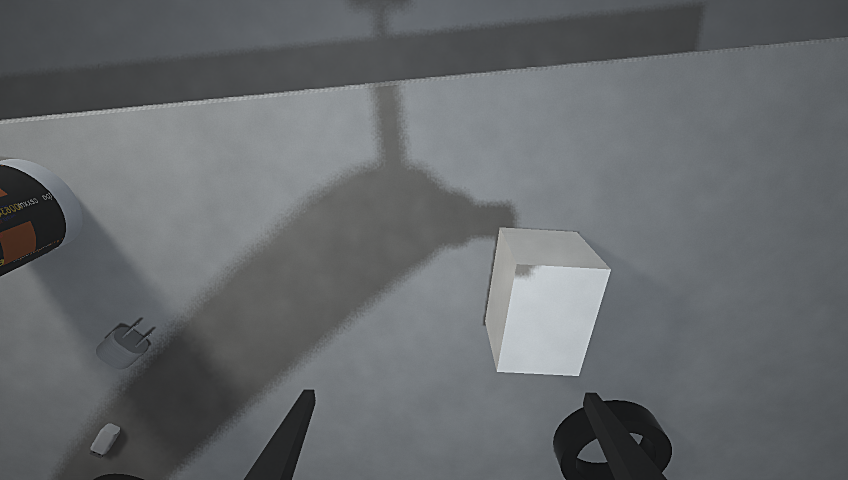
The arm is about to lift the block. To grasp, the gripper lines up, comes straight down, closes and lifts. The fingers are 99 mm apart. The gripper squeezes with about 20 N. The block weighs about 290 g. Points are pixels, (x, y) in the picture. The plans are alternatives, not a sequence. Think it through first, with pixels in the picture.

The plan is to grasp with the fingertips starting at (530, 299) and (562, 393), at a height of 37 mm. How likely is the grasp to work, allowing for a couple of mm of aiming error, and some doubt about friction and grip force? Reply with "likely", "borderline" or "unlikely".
Way in: a finger hits the block at (534, 316).
Answer: unlikely

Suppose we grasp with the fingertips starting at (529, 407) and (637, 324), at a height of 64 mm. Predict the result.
Way in: clear.
Between the pads: nothing. They close 4 mm short of it.
Answer: The fingers miss it, and close on air.
